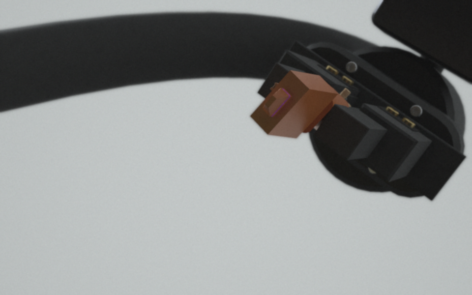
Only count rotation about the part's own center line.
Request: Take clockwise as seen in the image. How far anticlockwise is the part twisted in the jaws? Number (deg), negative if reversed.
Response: -9
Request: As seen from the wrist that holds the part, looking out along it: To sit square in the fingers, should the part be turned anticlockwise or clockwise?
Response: clockwise
